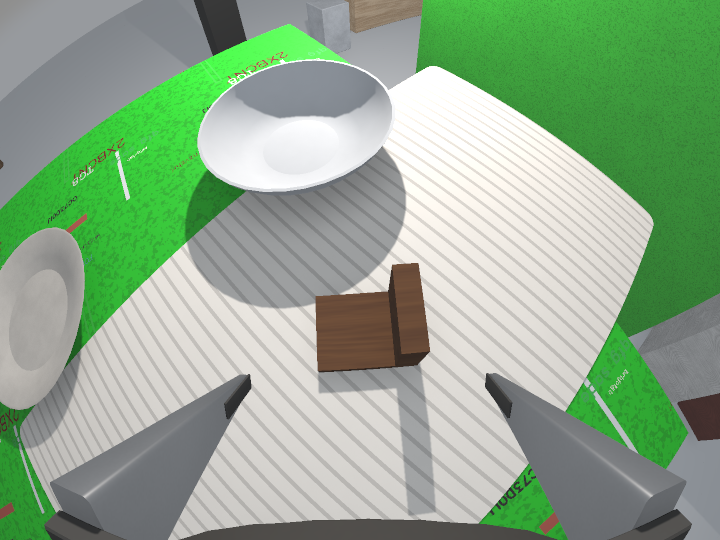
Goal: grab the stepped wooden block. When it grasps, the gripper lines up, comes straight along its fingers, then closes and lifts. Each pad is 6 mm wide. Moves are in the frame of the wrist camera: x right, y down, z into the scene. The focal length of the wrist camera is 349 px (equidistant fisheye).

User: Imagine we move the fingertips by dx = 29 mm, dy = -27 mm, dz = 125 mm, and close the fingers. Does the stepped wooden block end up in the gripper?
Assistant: Yes.

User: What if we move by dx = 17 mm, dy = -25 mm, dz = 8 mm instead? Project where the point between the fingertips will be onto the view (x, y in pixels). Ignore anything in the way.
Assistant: (414, 311)

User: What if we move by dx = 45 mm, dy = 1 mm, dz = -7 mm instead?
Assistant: (495, 388)

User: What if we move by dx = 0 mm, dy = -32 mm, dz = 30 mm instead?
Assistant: (366, 290)

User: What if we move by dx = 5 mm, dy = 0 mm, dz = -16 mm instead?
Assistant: (385, 400)
